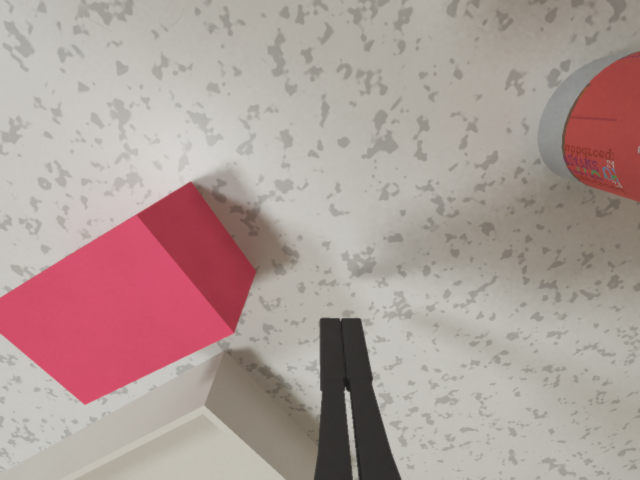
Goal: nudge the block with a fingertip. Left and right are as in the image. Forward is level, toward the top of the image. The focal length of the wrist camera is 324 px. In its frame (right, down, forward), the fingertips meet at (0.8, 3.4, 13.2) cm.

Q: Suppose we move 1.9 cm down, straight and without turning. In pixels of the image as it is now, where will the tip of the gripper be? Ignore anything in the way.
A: (337, 298)

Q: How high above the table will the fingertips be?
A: 1.6 cm

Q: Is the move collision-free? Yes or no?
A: Yes

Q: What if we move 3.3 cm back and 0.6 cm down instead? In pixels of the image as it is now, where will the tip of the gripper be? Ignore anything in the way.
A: (337, 374)

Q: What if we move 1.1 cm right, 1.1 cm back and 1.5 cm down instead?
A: (360, 323)

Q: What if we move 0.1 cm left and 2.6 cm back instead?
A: (336, 372)
